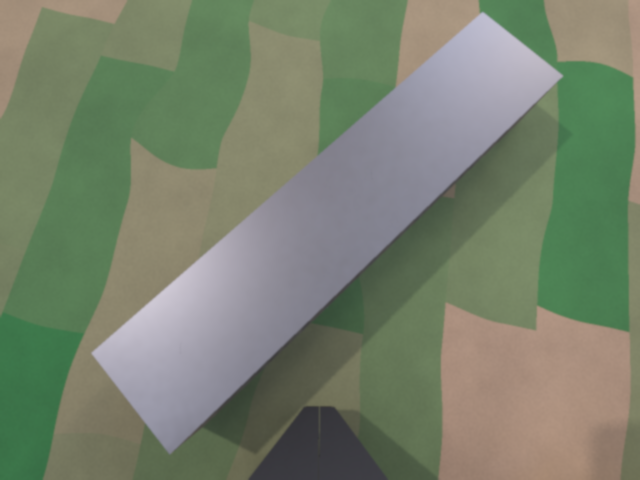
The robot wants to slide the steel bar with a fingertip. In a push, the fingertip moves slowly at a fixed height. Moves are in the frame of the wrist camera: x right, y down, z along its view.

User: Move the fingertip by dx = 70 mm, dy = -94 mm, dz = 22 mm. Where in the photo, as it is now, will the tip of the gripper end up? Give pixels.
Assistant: (506, 133)

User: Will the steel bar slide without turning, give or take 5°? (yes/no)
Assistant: yes
